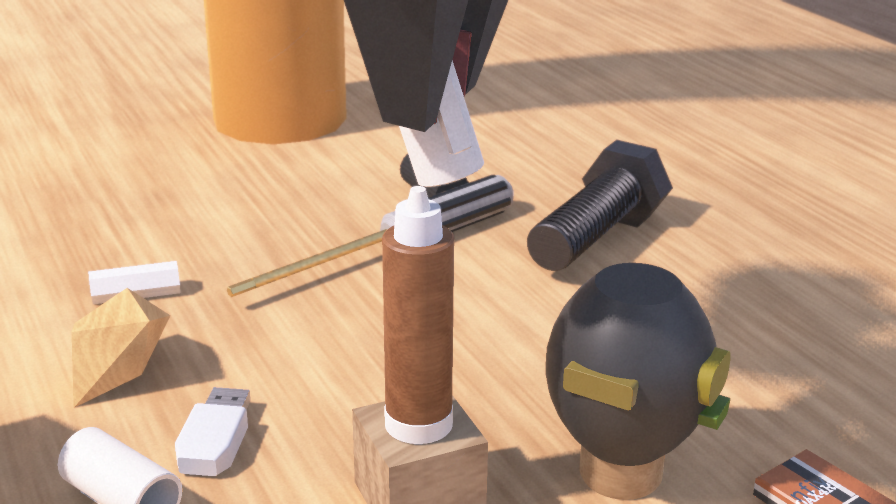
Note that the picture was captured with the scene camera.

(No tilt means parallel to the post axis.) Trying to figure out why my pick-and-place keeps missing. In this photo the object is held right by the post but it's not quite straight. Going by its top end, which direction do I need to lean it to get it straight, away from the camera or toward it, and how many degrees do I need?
Toward the camera, 10°

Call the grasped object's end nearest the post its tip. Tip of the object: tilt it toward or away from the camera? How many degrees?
Away, 10°

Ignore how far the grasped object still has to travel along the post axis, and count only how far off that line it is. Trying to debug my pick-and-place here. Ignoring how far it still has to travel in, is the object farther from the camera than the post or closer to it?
Closer

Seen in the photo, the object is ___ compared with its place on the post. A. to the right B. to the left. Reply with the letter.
A

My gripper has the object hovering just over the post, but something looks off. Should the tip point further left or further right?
Further left.

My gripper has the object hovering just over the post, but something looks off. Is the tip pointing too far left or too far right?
Too far right.

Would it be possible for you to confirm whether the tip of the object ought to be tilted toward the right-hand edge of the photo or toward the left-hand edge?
It ought to be tilted toward the left-hand edge.
